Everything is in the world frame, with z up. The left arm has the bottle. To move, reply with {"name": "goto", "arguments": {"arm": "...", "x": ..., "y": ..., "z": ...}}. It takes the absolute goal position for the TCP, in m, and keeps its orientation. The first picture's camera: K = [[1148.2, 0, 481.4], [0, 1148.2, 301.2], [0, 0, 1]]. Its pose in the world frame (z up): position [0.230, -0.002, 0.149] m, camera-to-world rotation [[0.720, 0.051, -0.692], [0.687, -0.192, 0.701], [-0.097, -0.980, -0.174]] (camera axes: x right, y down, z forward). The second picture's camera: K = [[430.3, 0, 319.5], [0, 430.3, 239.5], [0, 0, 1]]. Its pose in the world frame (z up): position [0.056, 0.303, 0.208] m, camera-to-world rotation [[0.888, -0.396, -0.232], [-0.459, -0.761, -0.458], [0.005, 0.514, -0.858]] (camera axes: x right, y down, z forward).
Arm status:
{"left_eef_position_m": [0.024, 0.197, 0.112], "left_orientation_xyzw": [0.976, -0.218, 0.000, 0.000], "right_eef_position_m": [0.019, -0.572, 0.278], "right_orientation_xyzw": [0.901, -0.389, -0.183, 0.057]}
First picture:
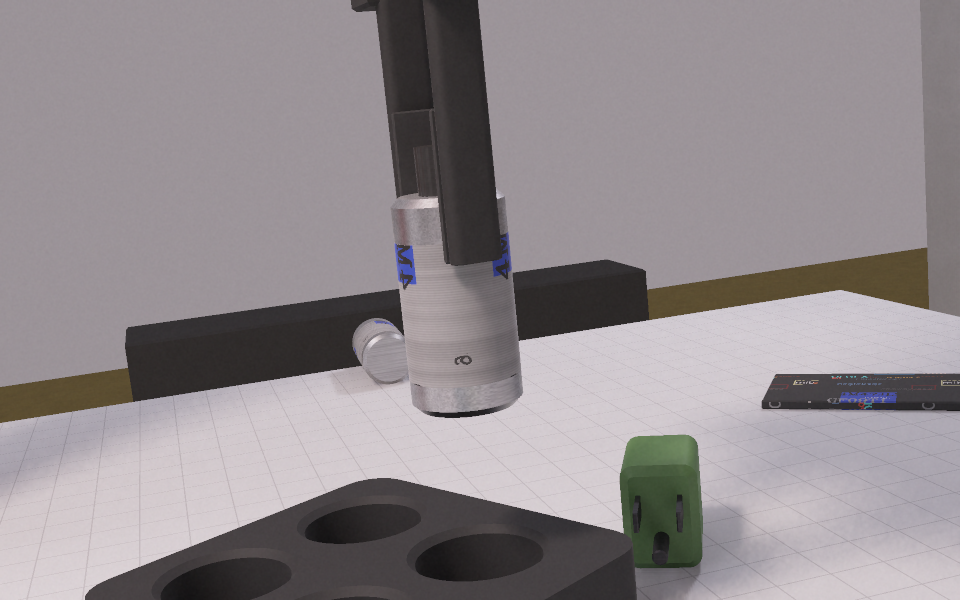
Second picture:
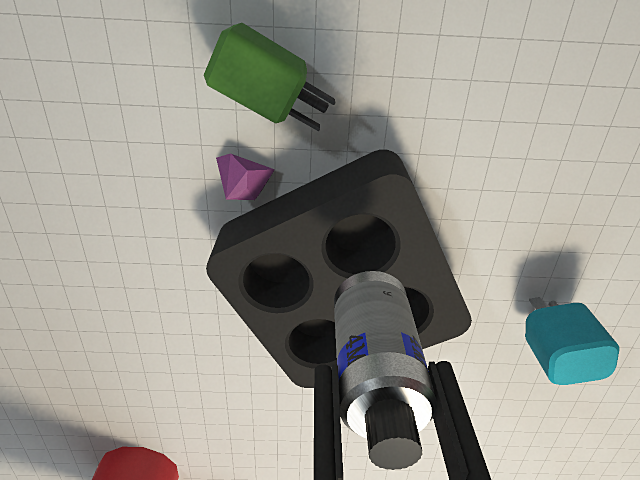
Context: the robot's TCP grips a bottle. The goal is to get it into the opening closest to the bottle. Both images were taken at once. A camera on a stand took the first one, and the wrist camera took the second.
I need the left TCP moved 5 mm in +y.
{"name": "goto", "arguments": {"arm": "left", "x": 0.024, "y": 0.202, "z": 0.112}}
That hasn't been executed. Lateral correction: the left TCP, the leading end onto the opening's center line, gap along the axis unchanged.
{"name": "goto", "arguments": {"arm": "left", "x": 0.023, "y": 0.196, "z": 0.112}}
